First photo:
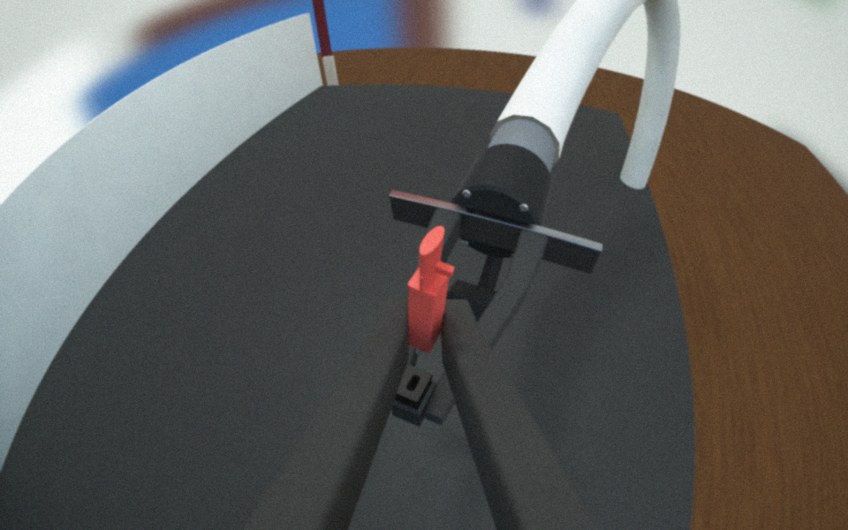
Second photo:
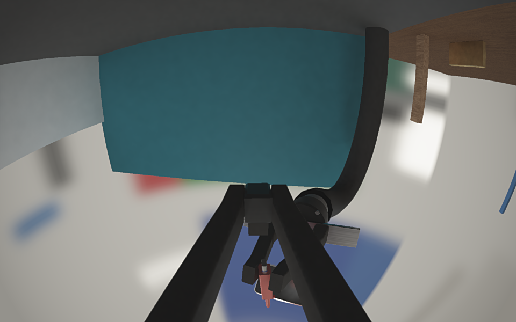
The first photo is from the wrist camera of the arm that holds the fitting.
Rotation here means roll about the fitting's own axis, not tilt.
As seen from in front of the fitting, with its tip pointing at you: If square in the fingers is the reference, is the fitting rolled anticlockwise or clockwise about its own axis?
anticlockwise

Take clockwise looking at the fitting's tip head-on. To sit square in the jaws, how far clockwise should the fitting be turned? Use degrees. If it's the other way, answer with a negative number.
25.9

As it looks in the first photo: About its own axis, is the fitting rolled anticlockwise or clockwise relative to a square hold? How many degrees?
clockwise, 25.9°
